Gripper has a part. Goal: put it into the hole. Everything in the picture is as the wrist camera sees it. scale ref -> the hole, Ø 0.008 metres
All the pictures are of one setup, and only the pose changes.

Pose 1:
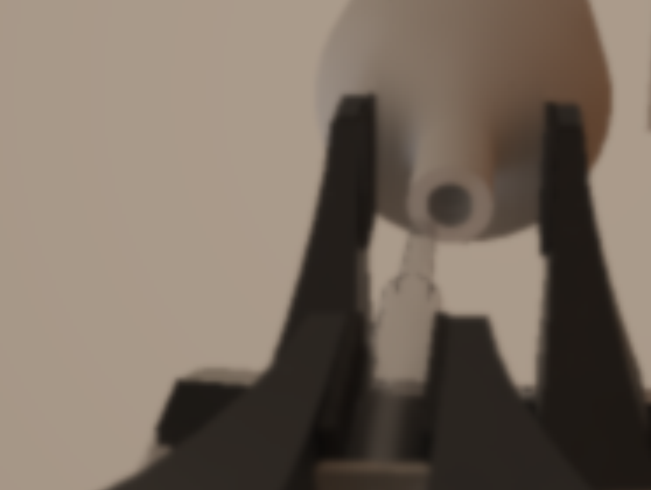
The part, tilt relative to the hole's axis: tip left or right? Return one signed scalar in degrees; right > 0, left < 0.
0
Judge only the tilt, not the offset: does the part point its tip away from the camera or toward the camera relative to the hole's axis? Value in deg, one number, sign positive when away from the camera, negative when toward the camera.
0
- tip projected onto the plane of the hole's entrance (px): (424, 222)

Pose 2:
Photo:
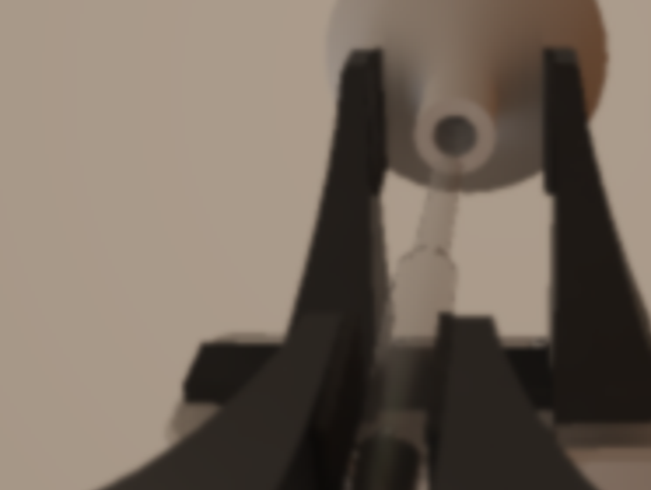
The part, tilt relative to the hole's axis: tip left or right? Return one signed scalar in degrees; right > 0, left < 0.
2
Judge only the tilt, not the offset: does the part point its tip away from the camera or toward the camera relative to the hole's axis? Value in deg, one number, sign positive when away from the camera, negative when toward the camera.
-20
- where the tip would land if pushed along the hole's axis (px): (455, 126)

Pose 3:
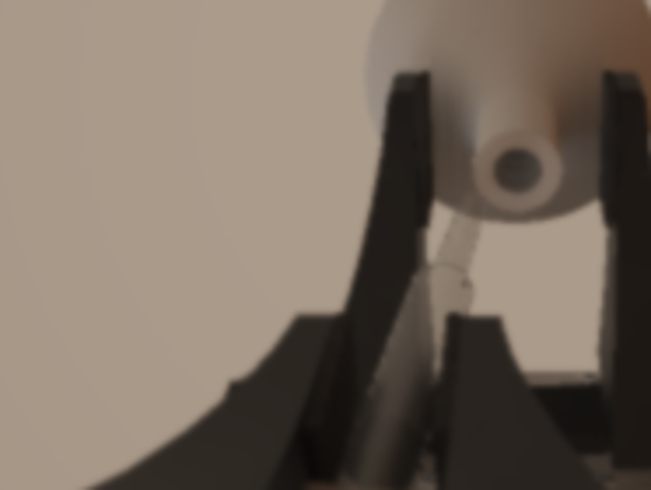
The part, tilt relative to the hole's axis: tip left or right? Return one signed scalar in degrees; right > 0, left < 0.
9
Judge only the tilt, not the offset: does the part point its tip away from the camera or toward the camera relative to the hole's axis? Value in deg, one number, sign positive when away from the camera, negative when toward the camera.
-9
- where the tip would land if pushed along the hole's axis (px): (473, 199)

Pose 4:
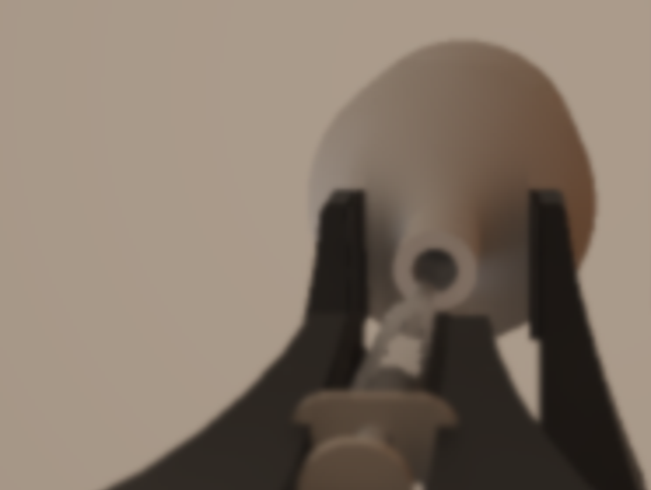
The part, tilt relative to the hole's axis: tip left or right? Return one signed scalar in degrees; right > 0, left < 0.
1
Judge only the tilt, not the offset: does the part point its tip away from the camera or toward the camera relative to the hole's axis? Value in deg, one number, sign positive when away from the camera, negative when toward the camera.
4
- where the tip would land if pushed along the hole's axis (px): (426, 287)

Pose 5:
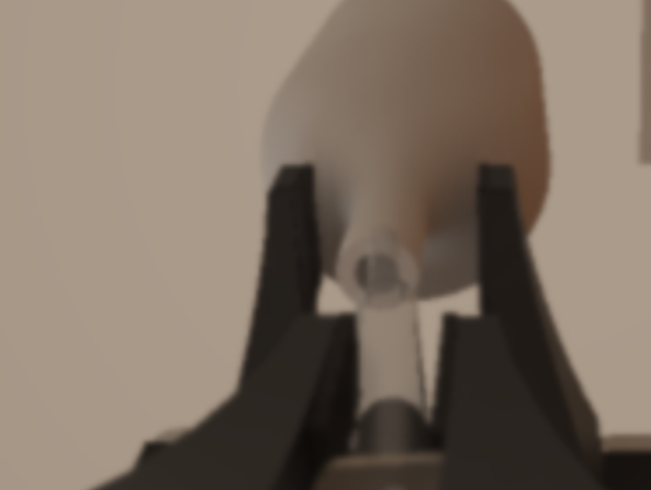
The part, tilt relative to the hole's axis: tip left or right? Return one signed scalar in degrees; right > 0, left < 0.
-7
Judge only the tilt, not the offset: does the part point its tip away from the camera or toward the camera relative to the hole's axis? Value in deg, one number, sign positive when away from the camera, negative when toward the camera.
2
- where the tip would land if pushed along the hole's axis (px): (385, 230)
